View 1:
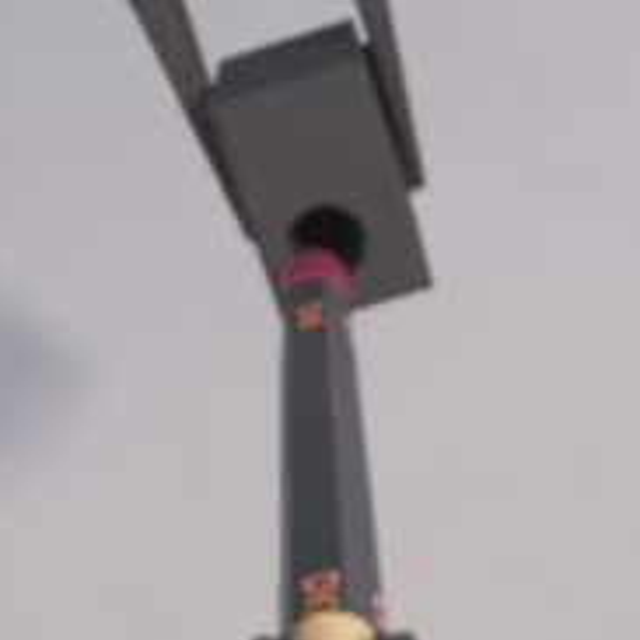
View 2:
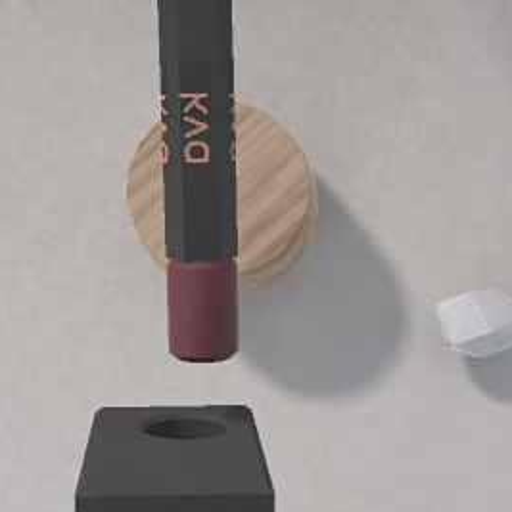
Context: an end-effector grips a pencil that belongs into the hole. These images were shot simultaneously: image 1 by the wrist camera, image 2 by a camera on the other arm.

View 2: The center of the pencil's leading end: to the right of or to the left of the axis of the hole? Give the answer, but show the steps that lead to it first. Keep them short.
Leading end at x=203, y=356, hole at x=185, y=425
Gap along the axis ≈ 10.0 mm
Pushed straight in, it lands at x=204, y=421
Its miss has a component of 19.1 px to the right
Scale that way ≈ 6.67 px/mm
Offset = 19.1 / 6.67 = 2.9 mm
=> right

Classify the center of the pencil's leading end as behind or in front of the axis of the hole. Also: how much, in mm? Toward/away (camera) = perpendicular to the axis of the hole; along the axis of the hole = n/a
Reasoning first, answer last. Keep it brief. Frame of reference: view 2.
View 2: leading end at x=203, y=356, hole at x=185, y=425
View 1: leading end at x=313, y=280, hole at x=326, y=245
Let g be the gap along the axis, d the offset away from view 2's camera, and s the offset to the right in view 2
s ≈ 2.9 mm
In view 2 it looks 10.2 mm out along the axis: 0.96 g + 0.28 d = 10.2
In view 1 it looks 5.3 mm out along the axis: 0.25 g + 0.94 d + 0.22 s = 5.3
Solving: g = 10.0 mm, d = 2.3 mm
=> 2.3 mm behind
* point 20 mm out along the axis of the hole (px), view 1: x=328, y=278
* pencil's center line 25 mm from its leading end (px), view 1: x=315, y=327
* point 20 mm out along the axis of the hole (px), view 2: x=183, y=293
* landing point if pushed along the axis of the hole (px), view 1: x=312, y=263

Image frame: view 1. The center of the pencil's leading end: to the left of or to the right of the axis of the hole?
left

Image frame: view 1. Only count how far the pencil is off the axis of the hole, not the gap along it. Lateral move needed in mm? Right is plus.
2.1 mm
